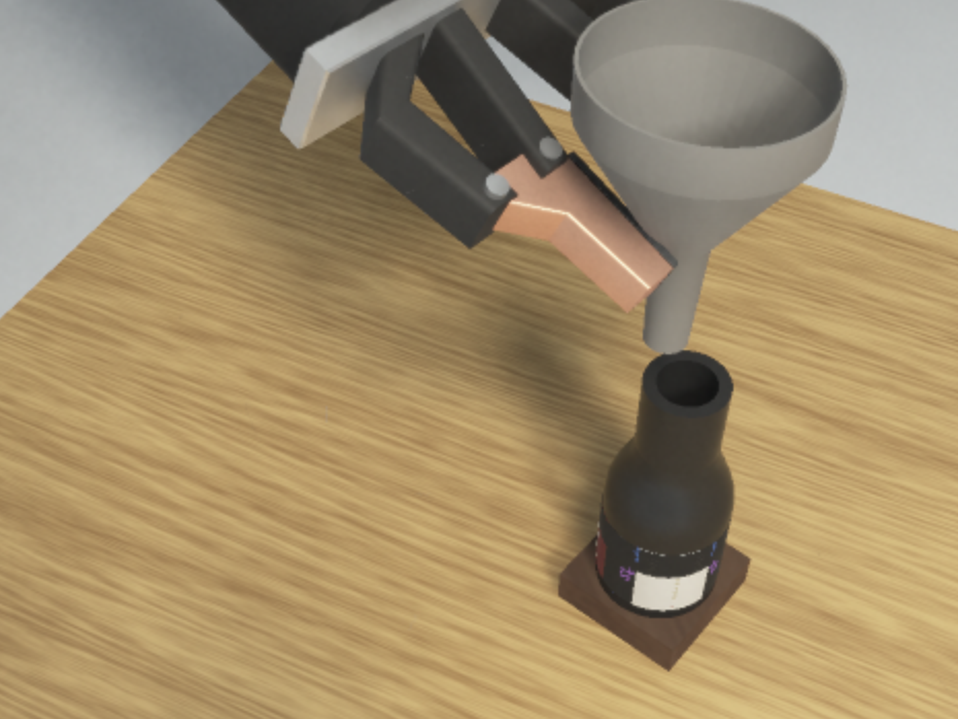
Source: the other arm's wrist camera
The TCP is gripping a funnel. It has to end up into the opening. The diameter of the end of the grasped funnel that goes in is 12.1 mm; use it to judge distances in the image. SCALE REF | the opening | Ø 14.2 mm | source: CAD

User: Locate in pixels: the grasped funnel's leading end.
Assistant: (665, 337)
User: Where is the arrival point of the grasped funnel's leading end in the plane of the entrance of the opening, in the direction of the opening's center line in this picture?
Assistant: (657, 390)
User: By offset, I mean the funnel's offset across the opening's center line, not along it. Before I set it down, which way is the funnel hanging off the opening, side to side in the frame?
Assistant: Left
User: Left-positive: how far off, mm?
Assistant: 6.3 mm
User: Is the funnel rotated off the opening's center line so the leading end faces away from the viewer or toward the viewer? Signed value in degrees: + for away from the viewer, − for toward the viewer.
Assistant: -1
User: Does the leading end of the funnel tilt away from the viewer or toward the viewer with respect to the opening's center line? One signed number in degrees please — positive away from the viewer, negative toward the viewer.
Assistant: -1
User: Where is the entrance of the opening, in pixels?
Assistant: (687, 383)
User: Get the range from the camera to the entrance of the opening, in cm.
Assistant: 28.9 cm
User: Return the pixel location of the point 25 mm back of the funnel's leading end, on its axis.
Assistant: (680, 246)
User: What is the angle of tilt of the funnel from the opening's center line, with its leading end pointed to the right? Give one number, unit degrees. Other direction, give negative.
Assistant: -1
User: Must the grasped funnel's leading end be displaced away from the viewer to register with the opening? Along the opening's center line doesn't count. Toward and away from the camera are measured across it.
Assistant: yes
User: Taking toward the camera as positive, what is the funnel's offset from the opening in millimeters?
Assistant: 3.6 mm
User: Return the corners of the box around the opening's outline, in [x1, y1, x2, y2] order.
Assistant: [656, 360, 719, 407]
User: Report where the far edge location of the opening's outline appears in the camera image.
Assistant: (691, 360)
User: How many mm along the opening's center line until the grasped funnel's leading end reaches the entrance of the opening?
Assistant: 16.8 mm
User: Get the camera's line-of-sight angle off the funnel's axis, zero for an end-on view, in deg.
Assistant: 46°
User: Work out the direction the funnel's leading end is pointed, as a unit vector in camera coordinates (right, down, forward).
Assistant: [-0.07, 0.65, 0.75]
